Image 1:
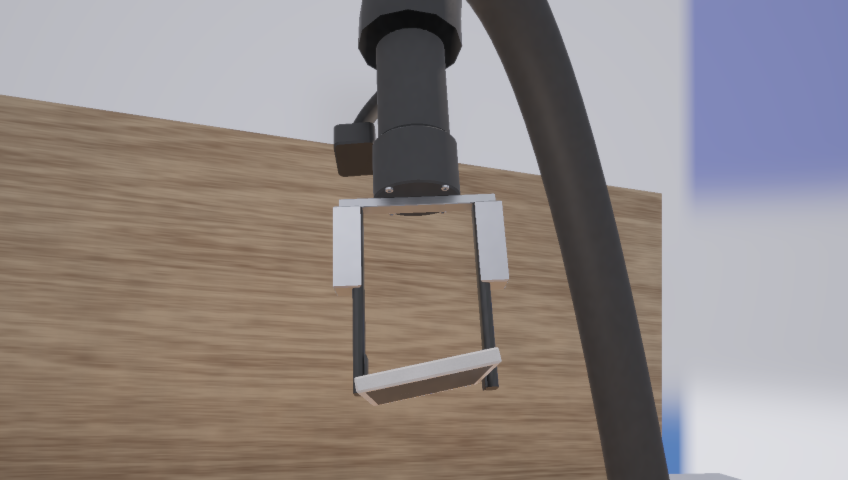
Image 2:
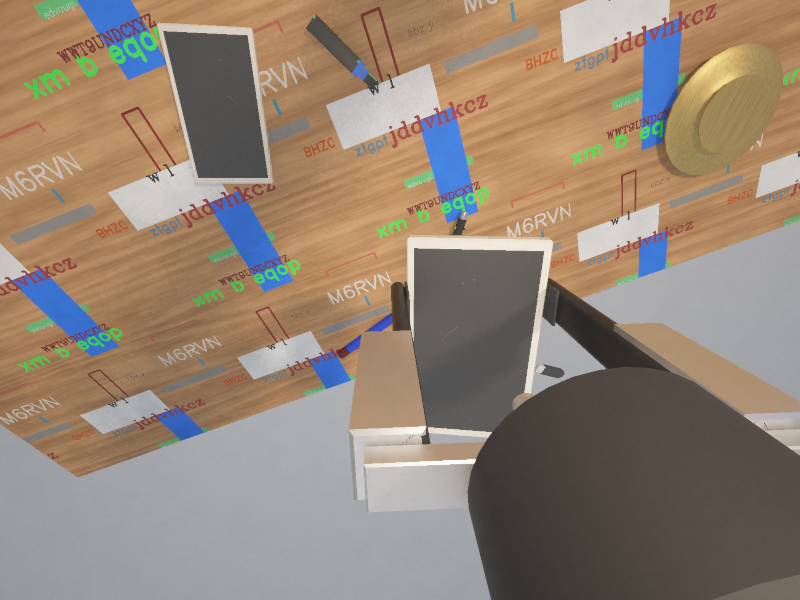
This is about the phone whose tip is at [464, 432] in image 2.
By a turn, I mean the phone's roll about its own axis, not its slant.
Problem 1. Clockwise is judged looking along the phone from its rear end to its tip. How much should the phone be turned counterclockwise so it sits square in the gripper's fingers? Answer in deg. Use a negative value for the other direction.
9.4
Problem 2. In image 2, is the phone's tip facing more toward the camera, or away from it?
Away
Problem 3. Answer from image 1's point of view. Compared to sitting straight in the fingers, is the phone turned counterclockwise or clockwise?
Counterclockwise
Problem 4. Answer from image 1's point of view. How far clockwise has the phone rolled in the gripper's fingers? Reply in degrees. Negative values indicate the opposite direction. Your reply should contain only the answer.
-9.4
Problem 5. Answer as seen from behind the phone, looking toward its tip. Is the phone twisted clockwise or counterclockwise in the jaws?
Clockwise
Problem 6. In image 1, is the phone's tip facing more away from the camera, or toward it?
Toward
